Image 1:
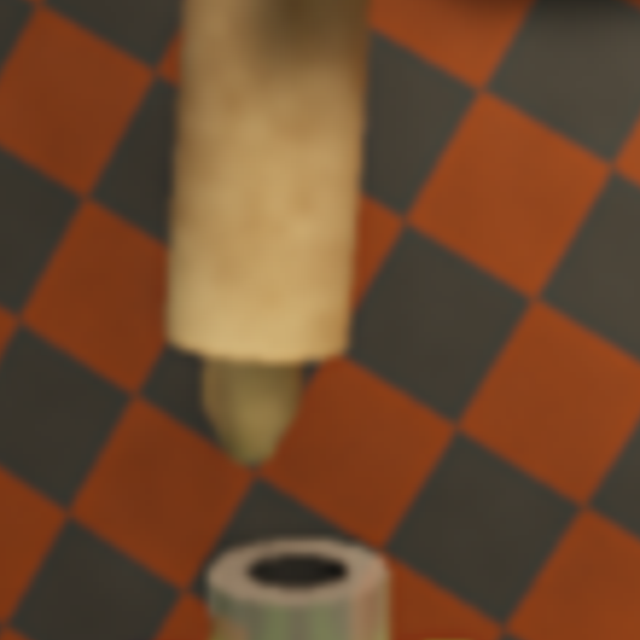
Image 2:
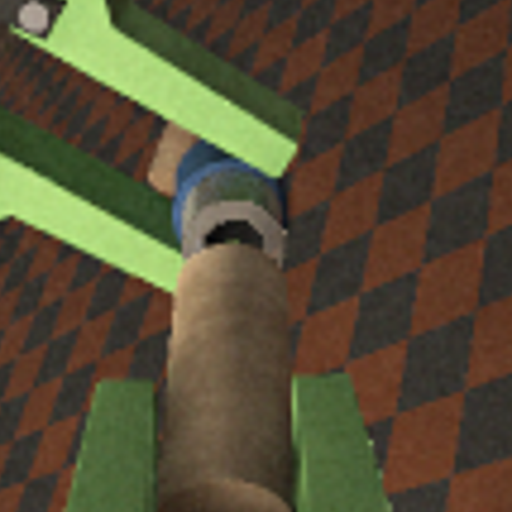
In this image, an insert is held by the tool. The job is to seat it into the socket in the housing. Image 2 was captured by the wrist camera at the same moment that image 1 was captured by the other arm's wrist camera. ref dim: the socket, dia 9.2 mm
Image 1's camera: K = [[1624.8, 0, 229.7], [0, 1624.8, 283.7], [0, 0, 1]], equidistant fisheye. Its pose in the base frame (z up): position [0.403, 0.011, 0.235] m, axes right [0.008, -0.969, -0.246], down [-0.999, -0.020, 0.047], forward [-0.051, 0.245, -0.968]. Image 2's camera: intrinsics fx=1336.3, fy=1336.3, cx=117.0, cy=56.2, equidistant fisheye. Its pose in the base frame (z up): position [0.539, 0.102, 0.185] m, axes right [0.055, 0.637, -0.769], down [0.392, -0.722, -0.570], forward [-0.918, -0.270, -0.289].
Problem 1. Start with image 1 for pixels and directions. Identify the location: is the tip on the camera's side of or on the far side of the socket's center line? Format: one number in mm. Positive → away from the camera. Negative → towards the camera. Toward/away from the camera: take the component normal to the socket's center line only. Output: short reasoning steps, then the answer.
Image 1: tip at [247, 457], socket at [297, 570]
Image 2: tip at [232, 251], socket at [233, 247]
Let g be the gap along the axis, d the offset away from image 1's camera, and s the offset to the right in image 1
s ≈ -4.0 mm
In image 1 it looks 9.6 mm out along the axis: 0.93 g + 0.36 d + 0.01 s = 9.6
In image 2 it looks -0.1 mm across the axis (right is positive): 0.86 d - 0.52 s = -0.1
Solving: g = 11.3 mm, d = -2.5 mm
=> -2.5
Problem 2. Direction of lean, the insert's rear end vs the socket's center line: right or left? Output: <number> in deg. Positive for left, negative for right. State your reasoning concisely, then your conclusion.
Tip at [247, 457]
30 mm back along its center line: [271, 98]
If it were straight, that would be at [238, 98]
The difference has a component of 33.1 px right
At about 12.44 px/mm, that's 33.1 / 12.44 = 2.7 mm
Its rear end leans asin(2.7 / 30) = 5° that way, so its tip points left
=> -5
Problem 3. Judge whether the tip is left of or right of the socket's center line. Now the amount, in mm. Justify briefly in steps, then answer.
Tip at [247, 457], socket at [297, 570]
Gap along the axis ≈ 11.3 mm
Pushed straight in, it lands at [251, 582]
Its miss has a component of 46.8 px left
Scale that way ≈ 11.56 px/mm
Offset = 46.8 / 11.56 = 4.0 mm
=> Left, 4.0 mm
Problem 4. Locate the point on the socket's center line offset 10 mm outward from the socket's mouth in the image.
[295, 461]
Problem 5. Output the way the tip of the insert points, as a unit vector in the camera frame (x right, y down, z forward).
[-0.06, 0.98, 0.18]
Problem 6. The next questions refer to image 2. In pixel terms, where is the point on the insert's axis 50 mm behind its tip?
[225, 487]
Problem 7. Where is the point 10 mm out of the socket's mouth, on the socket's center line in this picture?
[235, 277]
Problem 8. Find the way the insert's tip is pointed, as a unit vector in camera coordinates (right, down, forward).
[0.09, -0.38, 0.92]
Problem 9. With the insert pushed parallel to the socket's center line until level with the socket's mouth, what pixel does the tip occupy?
[231, 217]
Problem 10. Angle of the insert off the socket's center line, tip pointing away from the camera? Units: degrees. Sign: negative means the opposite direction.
-5
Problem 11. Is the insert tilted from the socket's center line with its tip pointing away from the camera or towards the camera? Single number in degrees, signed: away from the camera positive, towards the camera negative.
-5
